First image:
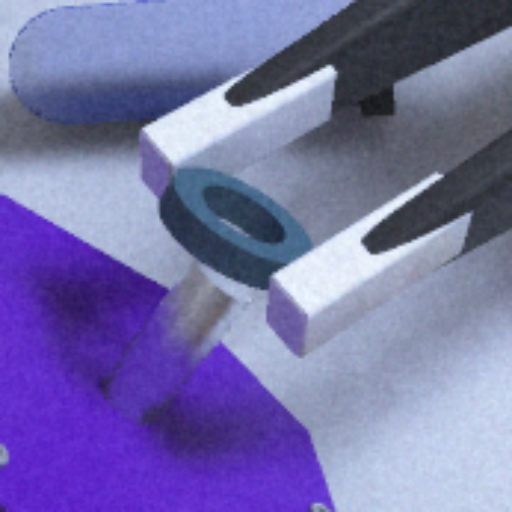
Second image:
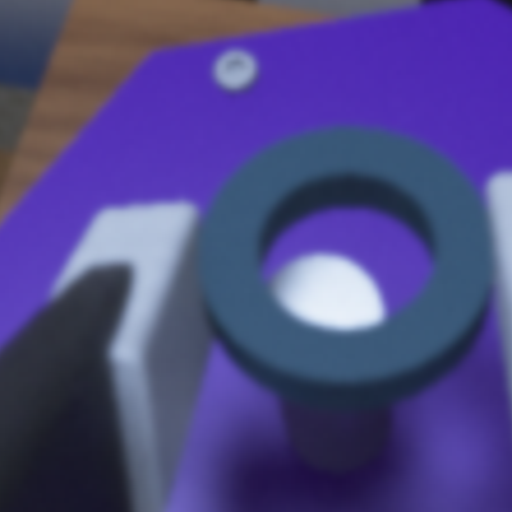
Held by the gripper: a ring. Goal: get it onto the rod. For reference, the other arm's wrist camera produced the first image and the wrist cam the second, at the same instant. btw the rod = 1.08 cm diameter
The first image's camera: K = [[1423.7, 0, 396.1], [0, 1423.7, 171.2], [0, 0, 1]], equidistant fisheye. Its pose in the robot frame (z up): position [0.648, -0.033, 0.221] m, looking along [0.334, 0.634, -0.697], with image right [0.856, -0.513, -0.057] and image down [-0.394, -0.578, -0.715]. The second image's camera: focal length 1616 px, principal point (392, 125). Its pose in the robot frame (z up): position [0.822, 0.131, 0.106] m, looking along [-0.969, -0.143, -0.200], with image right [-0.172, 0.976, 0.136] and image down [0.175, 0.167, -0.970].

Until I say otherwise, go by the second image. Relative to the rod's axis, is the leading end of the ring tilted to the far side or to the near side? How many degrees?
Near side, 7°
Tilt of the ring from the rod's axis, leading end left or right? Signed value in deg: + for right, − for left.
-4
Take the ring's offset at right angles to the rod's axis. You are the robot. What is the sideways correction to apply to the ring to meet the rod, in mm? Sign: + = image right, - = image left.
-3.1 mm
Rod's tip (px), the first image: (224, 277)
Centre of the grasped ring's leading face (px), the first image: (227, 241)
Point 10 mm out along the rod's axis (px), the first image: (263, 228)
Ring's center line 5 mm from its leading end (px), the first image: (243, 215)
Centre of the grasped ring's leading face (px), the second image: (348, 280)
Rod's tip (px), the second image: (317, 314)
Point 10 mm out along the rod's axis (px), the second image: (306, 265)
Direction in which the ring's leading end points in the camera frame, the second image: [0.00, 0.60, 0.80]
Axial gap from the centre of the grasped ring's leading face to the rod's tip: 4.6 mm
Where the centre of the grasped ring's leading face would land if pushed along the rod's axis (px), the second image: (351, 303)
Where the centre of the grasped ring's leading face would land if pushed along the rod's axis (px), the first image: (209, 264)
